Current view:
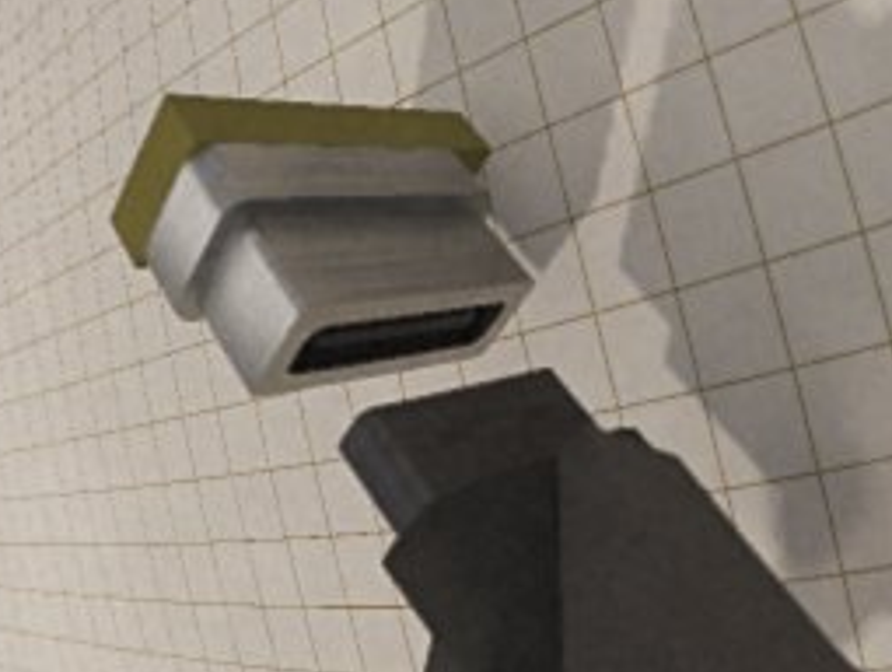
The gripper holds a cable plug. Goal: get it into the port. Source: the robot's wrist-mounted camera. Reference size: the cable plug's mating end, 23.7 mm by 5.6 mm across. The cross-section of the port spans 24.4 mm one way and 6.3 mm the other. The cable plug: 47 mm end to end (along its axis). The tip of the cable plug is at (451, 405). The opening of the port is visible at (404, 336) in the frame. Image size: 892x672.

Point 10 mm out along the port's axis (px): (468, 423)
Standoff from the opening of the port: 8.1 mm
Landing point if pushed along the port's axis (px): (399, 334)
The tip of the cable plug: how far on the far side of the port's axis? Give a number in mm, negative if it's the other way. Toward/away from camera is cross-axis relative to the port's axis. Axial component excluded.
-0.9
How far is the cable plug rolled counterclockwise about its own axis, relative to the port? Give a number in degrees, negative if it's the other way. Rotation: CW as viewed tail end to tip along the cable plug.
0.6
